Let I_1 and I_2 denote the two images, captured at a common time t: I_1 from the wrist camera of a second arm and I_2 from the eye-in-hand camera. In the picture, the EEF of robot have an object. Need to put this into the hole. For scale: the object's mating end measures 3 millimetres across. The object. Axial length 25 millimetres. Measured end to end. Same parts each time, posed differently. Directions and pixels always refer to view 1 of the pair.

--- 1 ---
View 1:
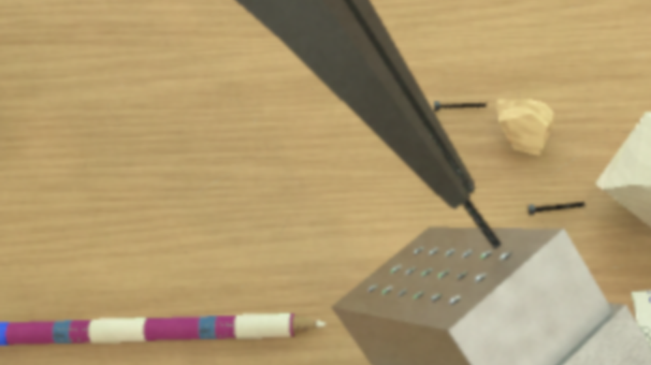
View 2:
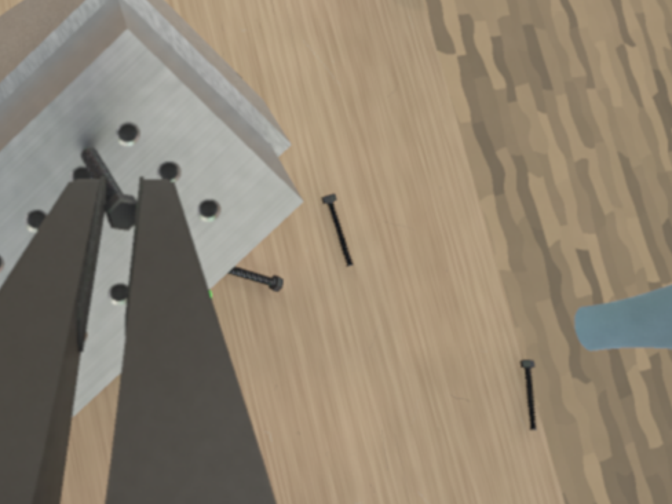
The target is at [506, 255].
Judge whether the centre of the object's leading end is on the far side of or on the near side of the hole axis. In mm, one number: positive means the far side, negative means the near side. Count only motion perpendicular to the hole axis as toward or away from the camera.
7.1
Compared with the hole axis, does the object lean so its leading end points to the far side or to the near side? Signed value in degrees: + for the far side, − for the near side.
9
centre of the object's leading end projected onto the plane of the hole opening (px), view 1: [500, 249]
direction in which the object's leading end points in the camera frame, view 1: [0.53, 0.73, 0.44]

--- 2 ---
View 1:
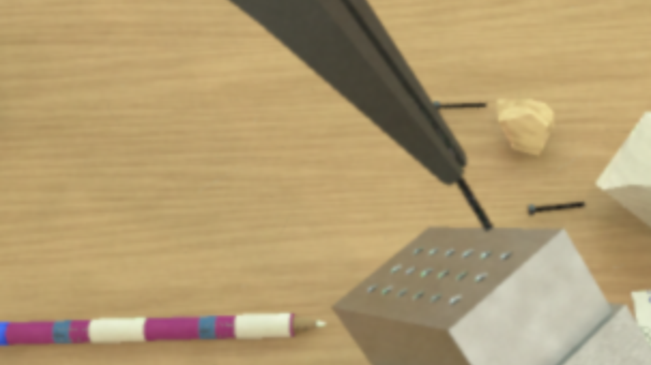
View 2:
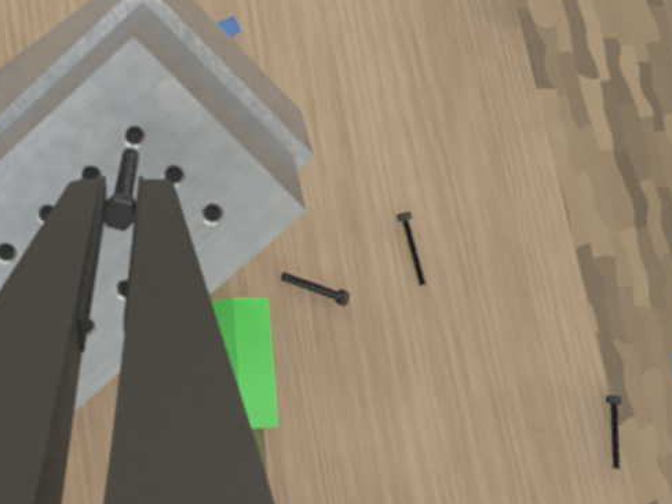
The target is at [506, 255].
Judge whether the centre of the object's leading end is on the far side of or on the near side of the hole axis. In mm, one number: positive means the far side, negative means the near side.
0.0
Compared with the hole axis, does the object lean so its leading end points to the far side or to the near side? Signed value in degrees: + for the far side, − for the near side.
0
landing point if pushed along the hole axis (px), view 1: [506, 255]
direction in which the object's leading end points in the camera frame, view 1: [0.51, 0.81, 0.30]

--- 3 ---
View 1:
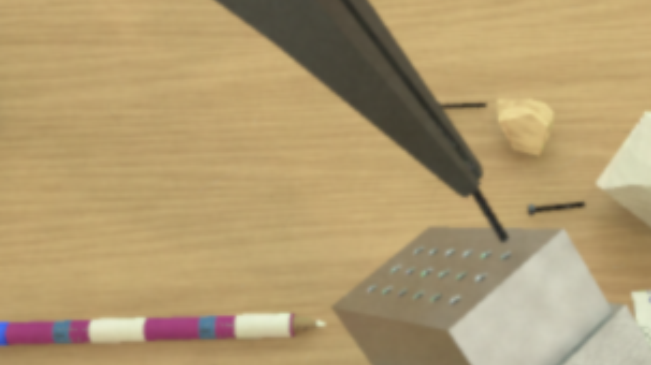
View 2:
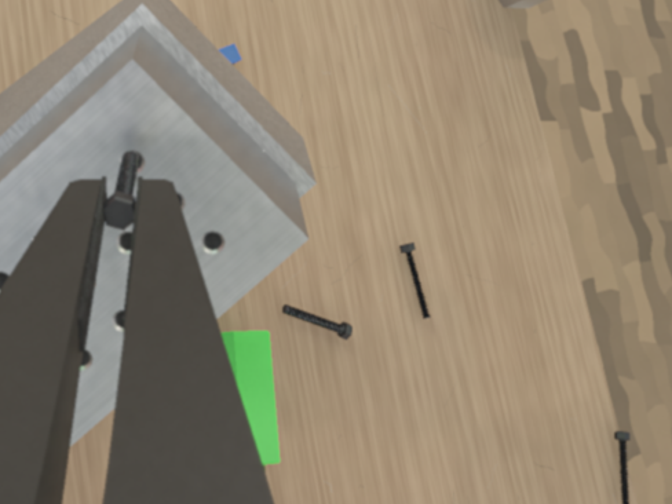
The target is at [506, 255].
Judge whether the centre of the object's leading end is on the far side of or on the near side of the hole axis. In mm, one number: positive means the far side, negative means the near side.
-0.6
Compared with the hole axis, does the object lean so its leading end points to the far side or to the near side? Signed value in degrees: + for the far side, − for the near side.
0
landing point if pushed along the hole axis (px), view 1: [513, 252]
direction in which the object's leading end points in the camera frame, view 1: [0.51, 0.81, 0.30]

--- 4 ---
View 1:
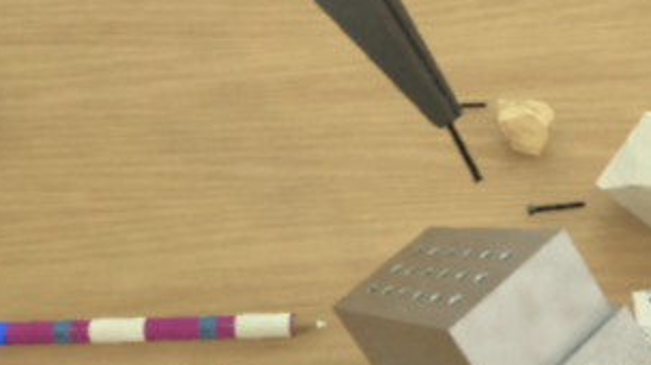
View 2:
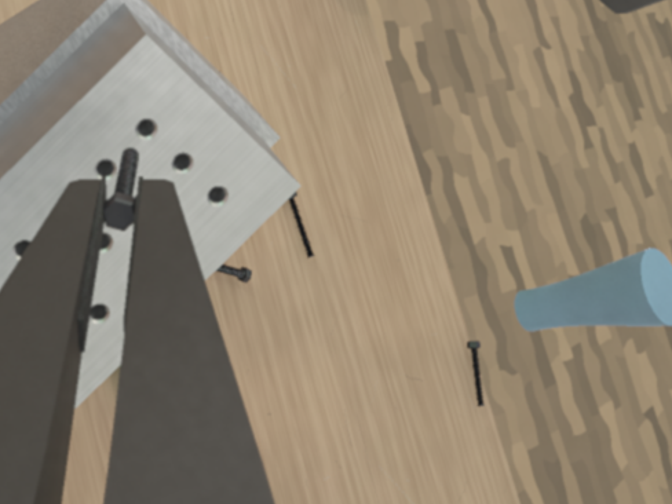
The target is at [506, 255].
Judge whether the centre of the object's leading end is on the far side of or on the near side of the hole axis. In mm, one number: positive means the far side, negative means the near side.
5.0
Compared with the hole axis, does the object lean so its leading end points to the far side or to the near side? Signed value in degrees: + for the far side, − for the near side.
-12
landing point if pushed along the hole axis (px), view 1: [516, 242]
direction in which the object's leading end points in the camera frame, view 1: [0.47, 0.88, 0.10]

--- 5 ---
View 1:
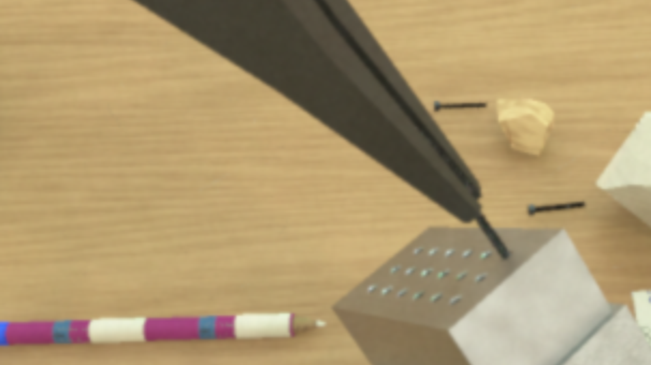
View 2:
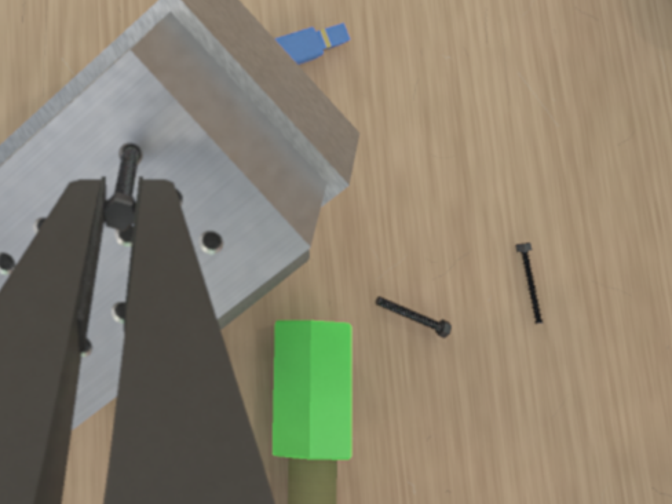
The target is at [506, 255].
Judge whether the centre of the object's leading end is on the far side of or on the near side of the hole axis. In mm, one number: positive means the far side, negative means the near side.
-0.1
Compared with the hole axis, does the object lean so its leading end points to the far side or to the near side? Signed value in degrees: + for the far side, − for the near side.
11
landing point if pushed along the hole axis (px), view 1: [506, 256]
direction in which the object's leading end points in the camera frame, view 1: [0.51, 0.71, 0.48]

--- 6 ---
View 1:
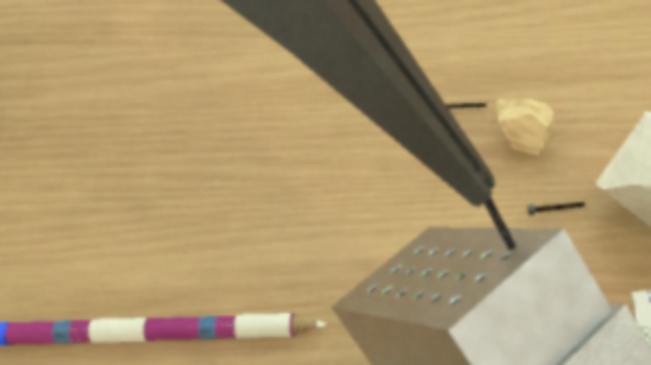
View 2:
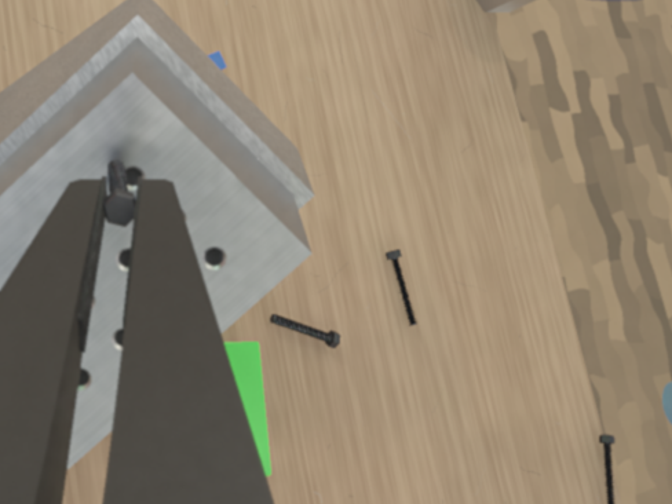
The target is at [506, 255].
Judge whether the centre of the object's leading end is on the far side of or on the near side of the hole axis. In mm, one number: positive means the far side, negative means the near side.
2.0
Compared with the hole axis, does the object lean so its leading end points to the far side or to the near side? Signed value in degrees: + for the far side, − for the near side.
6
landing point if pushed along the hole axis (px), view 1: [513, 248]
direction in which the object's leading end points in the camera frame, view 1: [0.44, 0.81, 0.39]
